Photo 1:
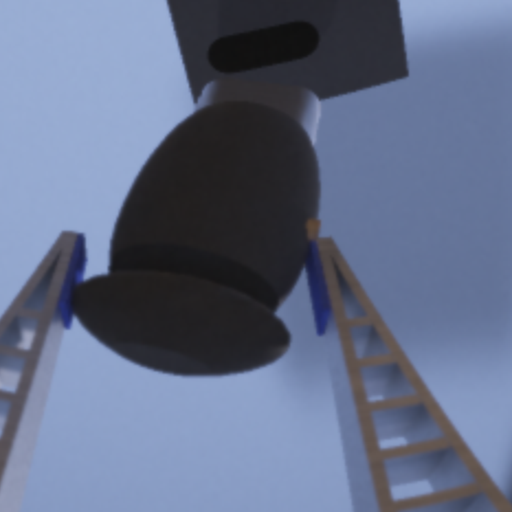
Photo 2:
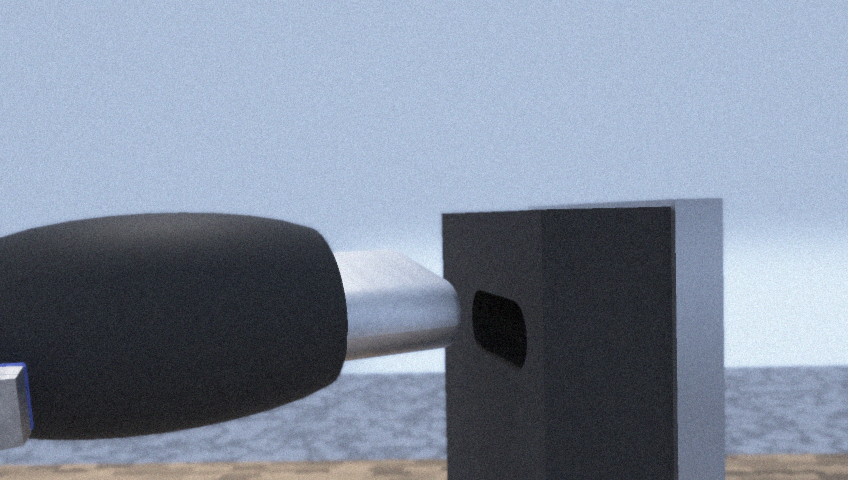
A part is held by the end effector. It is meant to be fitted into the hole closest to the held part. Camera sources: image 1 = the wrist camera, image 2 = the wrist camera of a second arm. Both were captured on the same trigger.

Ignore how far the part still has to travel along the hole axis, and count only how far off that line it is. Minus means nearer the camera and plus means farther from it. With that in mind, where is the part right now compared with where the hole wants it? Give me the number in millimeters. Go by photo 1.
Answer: +7.2 mm
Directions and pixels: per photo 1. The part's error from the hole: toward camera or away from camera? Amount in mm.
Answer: Away from camera, 7.2 mm.
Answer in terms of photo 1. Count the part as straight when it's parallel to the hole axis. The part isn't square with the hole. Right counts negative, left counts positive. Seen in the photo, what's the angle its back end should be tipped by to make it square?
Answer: -15°
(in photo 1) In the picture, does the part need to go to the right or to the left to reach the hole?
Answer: It needs to go to the right.
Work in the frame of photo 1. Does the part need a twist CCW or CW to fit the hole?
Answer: It needs a 13° twist CCW.
